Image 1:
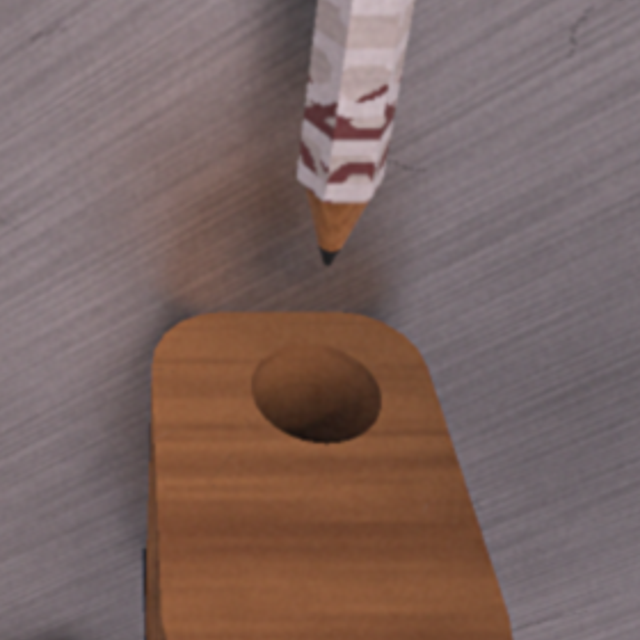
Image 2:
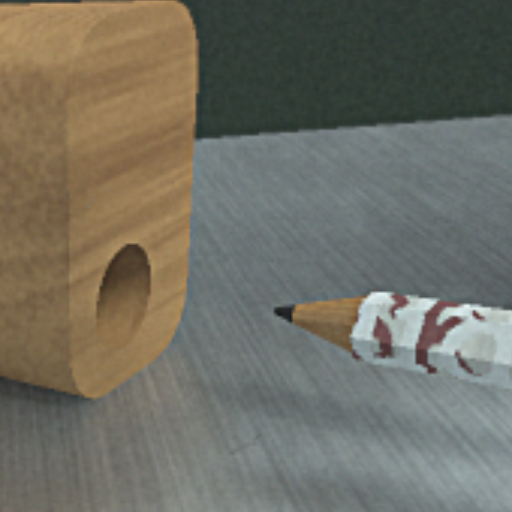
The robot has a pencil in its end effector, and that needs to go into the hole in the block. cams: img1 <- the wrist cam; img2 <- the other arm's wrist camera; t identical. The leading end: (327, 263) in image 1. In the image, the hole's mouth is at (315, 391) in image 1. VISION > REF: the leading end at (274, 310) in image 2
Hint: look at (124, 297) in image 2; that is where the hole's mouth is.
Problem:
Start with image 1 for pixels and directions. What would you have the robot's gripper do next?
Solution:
It's lined up and straight, so push it straight in.

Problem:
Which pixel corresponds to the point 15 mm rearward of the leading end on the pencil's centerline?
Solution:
(344, 144)

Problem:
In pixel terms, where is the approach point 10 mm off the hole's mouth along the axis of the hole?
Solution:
(325, 328)

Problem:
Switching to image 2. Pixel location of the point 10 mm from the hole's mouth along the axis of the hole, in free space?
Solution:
(191, 309)

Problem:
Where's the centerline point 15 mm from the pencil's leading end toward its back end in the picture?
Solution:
(399, 331)

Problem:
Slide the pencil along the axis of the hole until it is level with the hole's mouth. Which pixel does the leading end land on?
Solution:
(129, 286)

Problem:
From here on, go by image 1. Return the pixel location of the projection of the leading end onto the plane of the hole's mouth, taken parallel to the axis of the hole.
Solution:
(306, 399)

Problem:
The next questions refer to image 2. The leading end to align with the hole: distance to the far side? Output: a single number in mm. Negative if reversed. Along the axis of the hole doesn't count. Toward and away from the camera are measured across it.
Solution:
-0.7

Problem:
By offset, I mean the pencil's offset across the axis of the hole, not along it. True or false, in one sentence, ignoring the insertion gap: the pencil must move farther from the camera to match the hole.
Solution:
False, it must not move farther from the camera.
